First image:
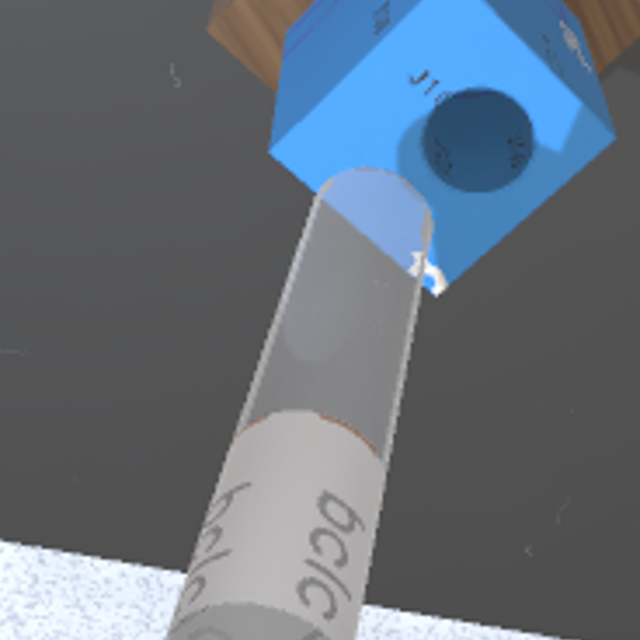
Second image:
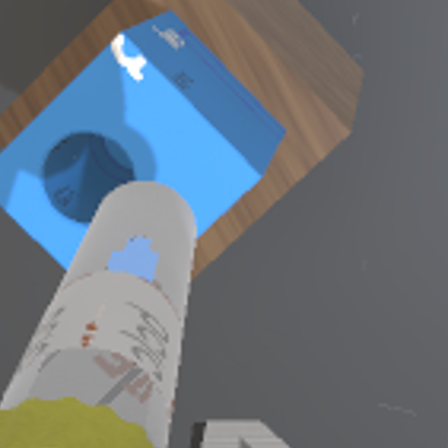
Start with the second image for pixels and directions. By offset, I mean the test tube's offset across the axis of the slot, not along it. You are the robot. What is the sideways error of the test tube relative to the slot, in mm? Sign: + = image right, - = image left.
+15.4 mm
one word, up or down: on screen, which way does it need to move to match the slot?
up
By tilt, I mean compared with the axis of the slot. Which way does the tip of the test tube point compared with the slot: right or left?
Left
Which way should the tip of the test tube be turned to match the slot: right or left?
Right
